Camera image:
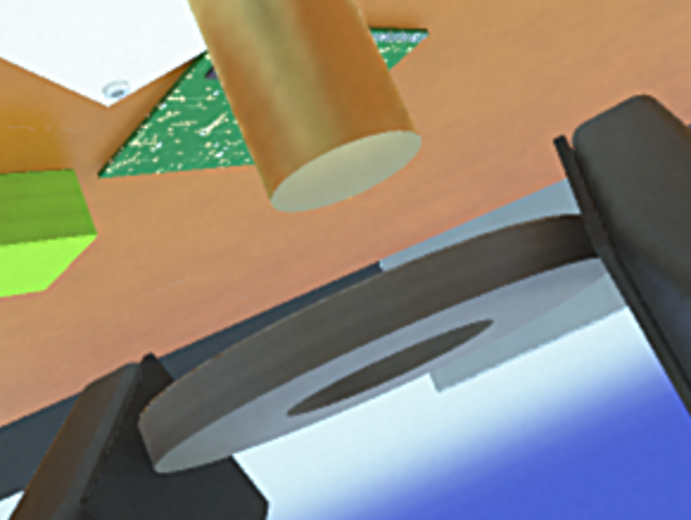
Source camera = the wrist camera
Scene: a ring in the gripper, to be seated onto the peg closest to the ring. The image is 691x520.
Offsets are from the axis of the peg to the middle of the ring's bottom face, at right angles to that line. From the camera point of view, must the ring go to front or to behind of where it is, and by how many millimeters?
To behind, 17 mm
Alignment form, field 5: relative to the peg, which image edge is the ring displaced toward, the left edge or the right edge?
Left edge
